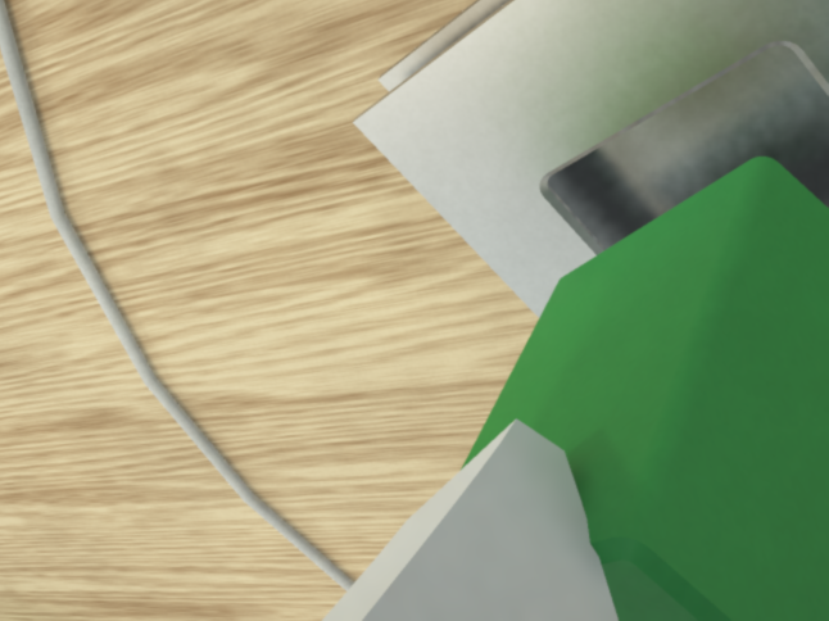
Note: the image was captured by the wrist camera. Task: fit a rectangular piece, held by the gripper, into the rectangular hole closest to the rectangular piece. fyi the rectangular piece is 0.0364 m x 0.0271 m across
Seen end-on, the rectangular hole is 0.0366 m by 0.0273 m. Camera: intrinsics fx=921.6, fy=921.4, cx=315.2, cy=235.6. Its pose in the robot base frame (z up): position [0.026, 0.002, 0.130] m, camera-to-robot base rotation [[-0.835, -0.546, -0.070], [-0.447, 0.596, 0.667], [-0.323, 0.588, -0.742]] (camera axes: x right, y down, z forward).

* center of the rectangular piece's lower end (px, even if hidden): (726, 289)
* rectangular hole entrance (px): (711, 191)
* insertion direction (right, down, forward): [0.32, -0.59, 0.74]
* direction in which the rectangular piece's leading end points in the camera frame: [0.49, -0.61, 0.62]

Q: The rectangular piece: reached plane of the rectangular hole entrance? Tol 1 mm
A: no
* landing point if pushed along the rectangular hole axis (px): (725, 222)

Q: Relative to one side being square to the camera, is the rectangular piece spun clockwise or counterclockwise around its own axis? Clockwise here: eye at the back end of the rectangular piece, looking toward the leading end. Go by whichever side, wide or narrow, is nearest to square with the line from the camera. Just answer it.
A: clockwise

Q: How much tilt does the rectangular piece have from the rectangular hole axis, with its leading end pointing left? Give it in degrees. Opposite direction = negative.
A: -12

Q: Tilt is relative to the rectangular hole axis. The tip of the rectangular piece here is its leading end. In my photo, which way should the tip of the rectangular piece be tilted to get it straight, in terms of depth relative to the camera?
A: Away from the camera

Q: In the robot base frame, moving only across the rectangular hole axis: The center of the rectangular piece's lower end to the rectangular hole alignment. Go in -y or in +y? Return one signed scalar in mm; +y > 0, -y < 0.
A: -3

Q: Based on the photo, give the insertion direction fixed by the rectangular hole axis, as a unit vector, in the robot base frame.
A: [0.00, 0.00, -1.00]

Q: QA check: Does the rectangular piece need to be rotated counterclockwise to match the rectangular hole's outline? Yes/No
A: No

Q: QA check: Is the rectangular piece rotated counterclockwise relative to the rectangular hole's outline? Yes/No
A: Yes

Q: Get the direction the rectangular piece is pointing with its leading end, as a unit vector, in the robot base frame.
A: [-0.12, -0.17, -0.98]

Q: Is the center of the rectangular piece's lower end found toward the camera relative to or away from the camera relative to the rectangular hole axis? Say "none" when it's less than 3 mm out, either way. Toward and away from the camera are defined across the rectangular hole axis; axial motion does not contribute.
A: away

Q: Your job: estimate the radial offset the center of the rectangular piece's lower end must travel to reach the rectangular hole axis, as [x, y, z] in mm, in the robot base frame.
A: [4.8, -2.6, 0.0]
